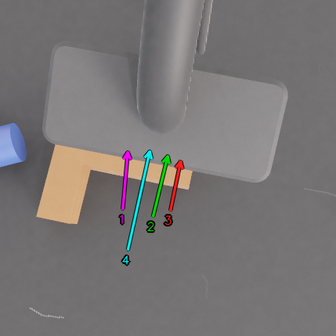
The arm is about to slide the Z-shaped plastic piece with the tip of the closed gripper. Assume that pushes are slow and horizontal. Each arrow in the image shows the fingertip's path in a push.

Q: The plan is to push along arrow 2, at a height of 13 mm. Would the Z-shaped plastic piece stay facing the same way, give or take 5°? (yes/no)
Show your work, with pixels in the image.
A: The push goes from (153, 216) to (167, 156).
In the image, it goes mostly up.
The center of mass is at (126, 159).
The push's line passes right of the center of mass.
Pushing up, right of the center of mass, turns it counterclockwise.
Answer: no
